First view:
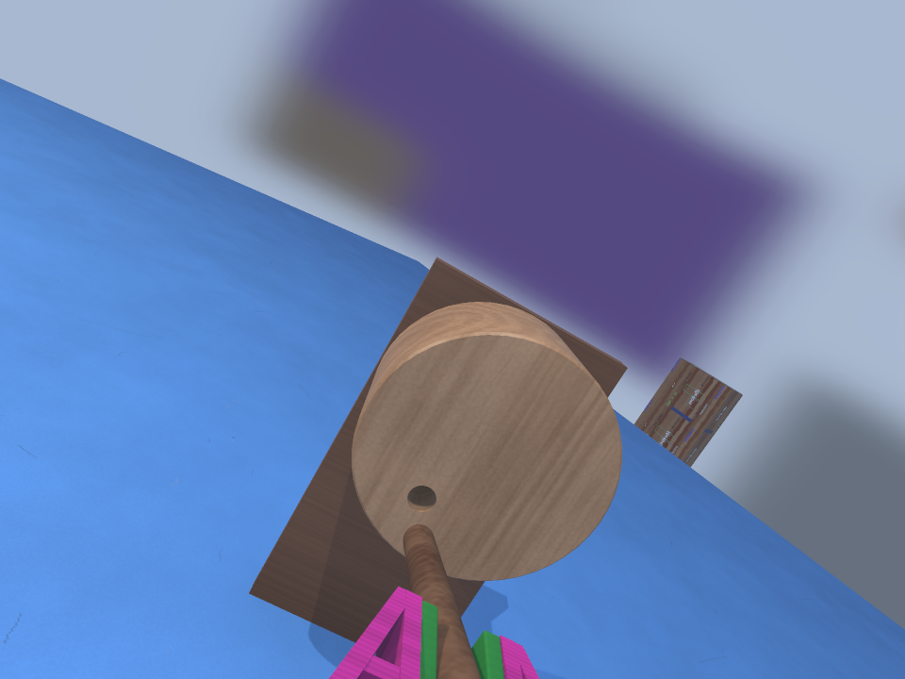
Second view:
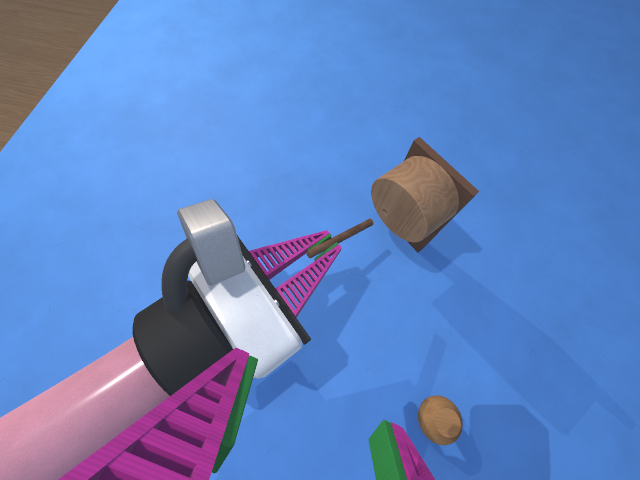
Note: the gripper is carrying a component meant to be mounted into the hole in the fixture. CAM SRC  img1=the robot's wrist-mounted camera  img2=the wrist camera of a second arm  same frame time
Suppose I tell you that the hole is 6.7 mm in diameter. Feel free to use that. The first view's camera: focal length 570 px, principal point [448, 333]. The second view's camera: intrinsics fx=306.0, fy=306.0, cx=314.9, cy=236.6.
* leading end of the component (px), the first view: [418, 540]
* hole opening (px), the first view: [421, 498]
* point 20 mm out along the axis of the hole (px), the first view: [418, 551]
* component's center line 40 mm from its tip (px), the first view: [441, 636]
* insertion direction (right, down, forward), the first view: [-0.01, -0.24, 0.97]
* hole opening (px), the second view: [384, 212]
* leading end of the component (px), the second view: [370, 222]
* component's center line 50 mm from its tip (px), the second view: [326, 245]
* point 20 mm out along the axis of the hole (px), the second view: [367, 224]
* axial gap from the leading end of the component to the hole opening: 16 mm
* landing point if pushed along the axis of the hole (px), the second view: [384, 212]
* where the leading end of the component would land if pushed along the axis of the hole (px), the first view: [421, 498]

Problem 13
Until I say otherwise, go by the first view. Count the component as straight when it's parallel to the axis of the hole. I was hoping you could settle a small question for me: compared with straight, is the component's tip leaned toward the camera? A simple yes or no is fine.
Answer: No

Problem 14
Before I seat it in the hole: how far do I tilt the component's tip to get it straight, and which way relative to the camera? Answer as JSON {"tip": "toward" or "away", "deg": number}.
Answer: {"tip": "toward", "deg": 16}

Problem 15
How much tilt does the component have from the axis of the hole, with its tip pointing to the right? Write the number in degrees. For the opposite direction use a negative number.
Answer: -6

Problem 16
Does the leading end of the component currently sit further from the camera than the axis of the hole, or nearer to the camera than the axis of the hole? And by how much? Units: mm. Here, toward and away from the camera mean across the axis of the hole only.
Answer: 0 mm

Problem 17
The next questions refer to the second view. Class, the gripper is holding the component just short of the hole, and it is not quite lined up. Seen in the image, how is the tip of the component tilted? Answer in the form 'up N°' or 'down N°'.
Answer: down 6°

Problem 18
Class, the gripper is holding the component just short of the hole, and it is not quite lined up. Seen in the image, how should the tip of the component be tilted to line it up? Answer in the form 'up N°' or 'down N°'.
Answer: up 6°

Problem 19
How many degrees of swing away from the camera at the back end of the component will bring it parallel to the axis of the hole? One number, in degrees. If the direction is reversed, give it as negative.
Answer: 16

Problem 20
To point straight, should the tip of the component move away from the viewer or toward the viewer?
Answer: toward
